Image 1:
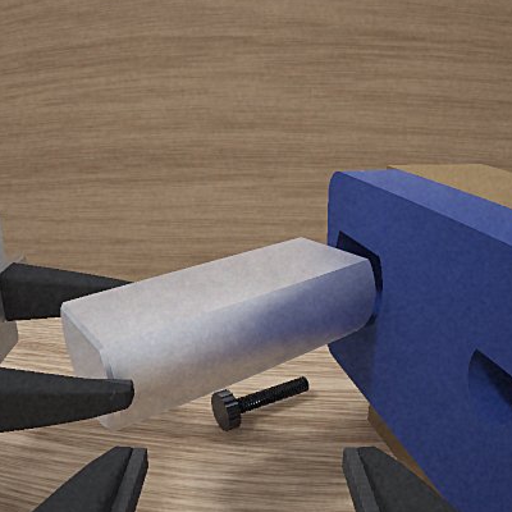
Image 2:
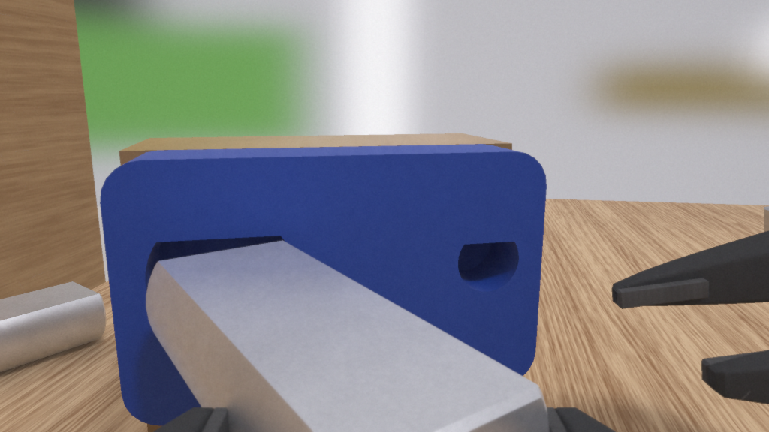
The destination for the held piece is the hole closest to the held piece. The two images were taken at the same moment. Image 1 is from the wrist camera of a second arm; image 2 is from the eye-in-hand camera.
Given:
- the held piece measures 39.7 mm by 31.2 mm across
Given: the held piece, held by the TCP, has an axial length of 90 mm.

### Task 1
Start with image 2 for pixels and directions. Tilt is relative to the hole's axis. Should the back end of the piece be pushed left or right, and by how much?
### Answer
Left, 22°
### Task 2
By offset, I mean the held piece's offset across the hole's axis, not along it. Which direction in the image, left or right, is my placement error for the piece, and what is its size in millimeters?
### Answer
Right, 1.2 mm
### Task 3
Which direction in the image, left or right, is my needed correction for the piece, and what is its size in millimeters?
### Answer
Left, 1.2 mm
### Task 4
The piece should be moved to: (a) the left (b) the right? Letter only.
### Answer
a
